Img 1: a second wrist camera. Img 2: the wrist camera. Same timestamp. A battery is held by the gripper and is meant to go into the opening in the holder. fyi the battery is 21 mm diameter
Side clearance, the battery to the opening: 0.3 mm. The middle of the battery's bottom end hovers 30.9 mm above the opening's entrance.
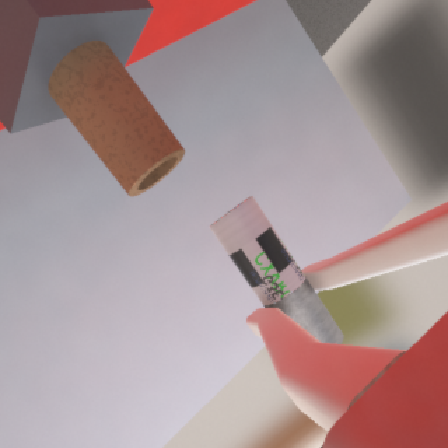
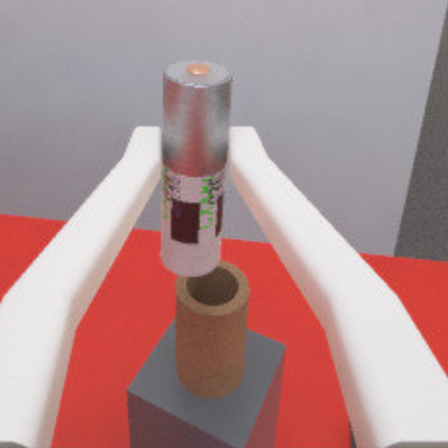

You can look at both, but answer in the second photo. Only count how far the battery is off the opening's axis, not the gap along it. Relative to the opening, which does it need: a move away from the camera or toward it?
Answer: away

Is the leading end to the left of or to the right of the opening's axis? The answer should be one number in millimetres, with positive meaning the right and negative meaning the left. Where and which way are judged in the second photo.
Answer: -9

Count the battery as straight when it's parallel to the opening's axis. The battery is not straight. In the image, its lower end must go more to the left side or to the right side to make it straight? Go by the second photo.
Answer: right

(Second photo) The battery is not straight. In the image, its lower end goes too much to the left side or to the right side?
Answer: left
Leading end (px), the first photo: x=230, y=210
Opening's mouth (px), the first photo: x=157, y=174
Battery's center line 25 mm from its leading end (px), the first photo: x=264, y=262
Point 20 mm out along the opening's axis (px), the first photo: x=187, y=213
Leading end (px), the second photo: x=190, y=256
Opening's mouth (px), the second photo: x=212, y=284
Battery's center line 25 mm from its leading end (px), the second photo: x=192, y=196
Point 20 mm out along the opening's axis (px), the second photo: x=213, y=246
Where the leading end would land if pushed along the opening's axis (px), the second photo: x=189, y=319
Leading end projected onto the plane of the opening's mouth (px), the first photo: x=181, y=144

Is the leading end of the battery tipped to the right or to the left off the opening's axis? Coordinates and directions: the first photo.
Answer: Right

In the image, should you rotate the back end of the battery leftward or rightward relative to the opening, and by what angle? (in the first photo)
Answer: Rightward, 2°
